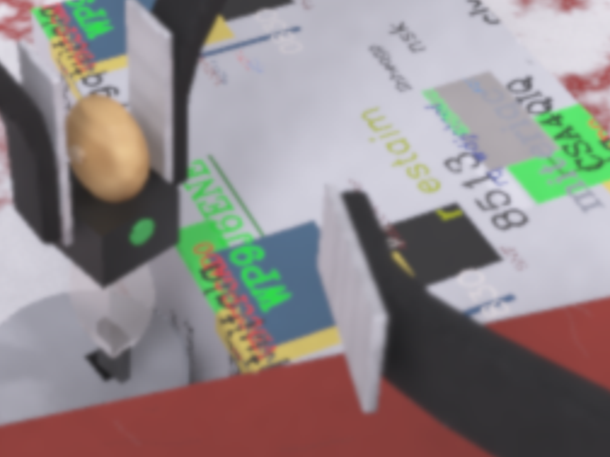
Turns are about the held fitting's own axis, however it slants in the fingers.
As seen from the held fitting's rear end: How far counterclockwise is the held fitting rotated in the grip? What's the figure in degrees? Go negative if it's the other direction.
8

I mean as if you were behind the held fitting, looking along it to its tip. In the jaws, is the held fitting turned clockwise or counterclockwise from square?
counterclockwise
